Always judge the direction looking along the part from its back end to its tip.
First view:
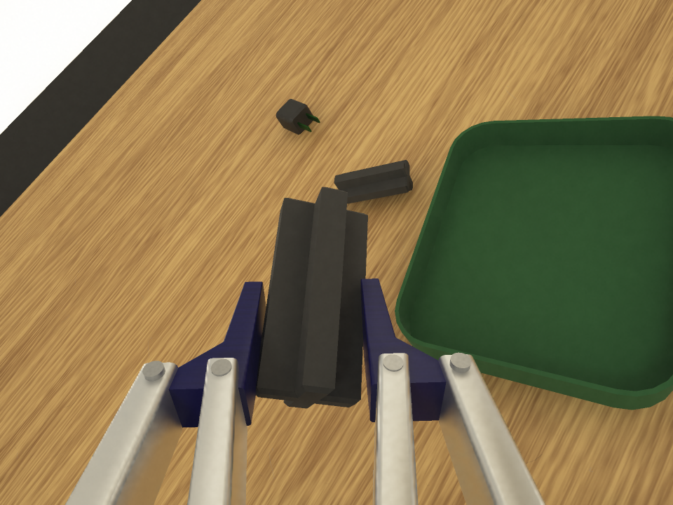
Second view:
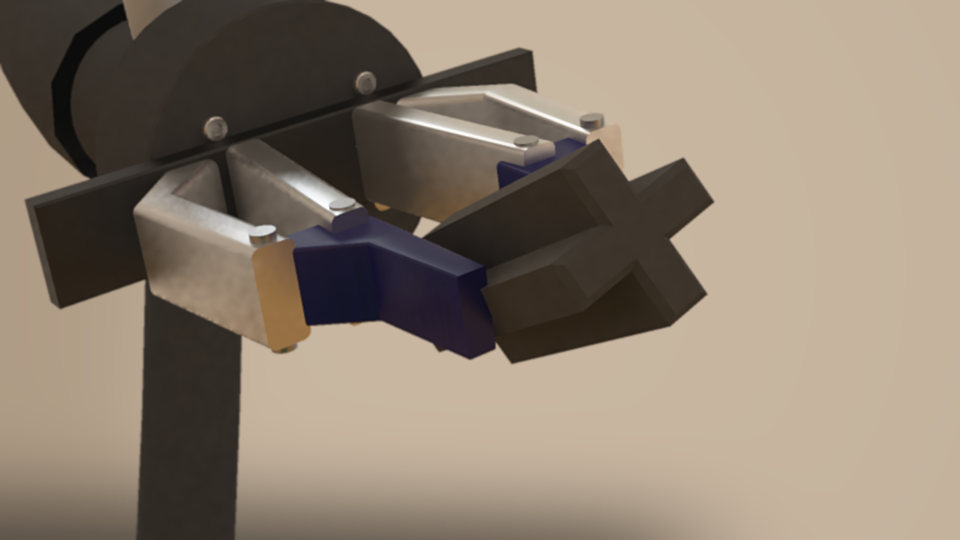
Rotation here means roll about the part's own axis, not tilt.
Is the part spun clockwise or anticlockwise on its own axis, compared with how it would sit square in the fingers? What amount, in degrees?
16° clockwise
